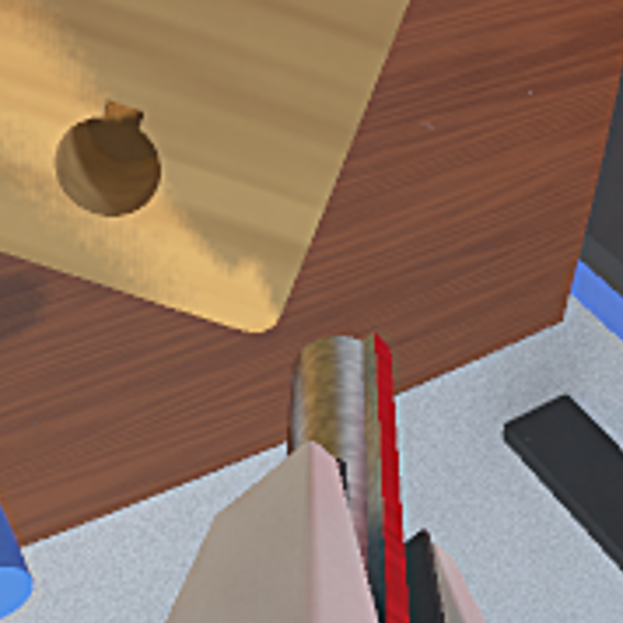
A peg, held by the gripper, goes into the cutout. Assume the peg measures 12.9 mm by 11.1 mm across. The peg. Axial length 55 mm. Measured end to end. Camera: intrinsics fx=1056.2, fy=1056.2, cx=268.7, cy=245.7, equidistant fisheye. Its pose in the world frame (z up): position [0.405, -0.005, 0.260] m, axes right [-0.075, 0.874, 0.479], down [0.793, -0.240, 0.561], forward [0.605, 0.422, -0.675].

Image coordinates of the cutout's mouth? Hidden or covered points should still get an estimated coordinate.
[107, 167]
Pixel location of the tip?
[337, 374]
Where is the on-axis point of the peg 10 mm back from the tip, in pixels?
[337, 424]
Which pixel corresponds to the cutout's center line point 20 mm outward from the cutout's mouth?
[68, 248]
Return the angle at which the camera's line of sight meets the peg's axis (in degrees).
35
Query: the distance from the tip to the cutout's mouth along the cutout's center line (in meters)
0.0052
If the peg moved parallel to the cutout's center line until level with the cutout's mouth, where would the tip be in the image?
[337, 351]
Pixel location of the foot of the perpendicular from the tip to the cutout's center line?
[98, 186]
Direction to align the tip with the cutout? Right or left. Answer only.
Left
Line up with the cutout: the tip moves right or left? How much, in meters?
0.0314 m left
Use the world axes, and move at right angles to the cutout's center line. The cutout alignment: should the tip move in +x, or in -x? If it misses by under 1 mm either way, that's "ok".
-x
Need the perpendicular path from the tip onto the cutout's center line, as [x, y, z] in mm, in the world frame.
[-21.7, -22.8, -18.9]
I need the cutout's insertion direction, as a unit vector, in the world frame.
[0.16, 0.53, -0.83]
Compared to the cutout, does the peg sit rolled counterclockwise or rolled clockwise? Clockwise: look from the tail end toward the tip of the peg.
Clockwise
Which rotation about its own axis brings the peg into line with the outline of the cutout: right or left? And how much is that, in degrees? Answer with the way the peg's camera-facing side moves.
26° left
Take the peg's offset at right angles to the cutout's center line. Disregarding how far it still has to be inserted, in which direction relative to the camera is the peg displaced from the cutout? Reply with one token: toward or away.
away
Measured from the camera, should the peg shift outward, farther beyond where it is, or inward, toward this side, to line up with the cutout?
Inward
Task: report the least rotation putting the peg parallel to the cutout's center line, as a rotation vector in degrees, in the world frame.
[0, 0, 0]
